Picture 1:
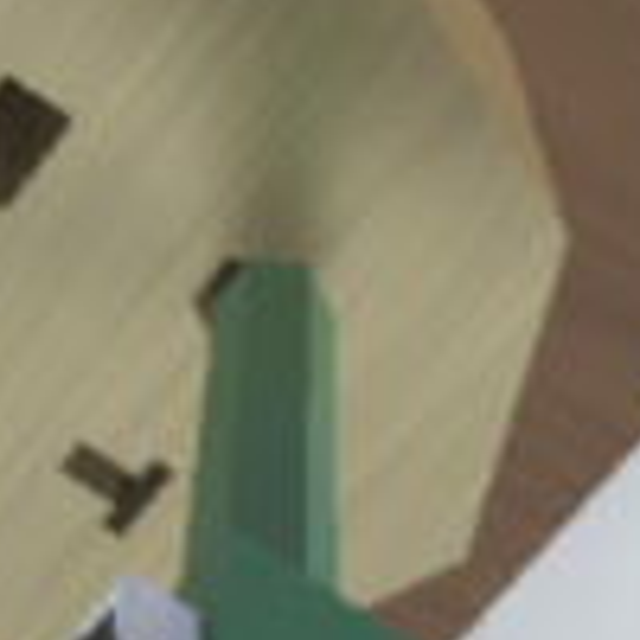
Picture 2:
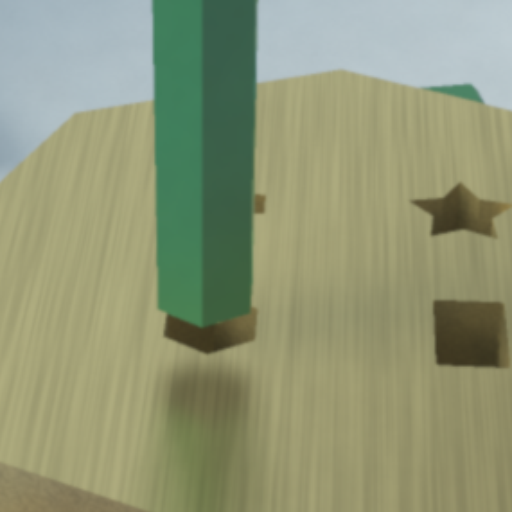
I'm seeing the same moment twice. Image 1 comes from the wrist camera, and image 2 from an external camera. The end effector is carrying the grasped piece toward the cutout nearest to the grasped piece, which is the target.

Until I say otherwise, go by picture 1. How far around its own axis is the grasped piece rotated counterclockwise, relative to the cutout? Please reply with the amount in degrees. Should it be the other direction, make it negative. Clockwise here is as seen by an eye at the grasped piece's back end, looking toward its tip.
0

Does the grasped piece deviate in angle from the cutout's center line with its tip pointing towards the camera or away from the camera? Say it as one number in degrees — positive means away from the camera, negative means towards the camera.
0

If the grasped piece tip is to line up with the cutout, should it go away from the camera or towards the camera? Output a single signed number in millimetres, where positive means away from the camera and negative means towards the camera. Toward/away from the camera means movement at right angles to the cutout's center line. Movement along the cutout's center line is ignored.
3.1

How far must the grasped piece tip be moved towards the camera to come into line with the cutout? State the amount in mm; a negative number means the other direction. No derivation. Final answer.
-3.1
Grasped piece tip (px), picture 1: (274, 307)
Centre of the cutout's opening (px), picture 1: (249, 307)
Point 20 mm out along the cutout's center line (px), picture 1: (240, 416)
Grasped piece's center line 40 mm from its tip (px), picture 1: (260, 570)
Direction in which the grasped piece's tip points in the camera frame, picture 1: [0.00, -0.32, 0.95]
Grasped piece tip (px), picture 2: (205, 297)
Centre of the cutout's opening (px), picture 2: (210, 322)
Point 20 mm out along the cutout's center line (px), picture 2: (211, 158)
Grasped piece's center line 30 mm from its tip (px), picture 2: (205, 31)
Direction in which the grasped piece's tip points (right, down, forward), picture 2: [-0.02, 0.80, 0.59]
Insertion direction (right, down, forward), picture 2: [-0.02, 0.80, 0.59]
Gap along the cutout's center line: 6.0 mm
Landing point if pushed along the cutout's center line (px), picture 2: (205, 344)
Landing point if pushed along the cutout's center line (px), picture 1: (276, 278)
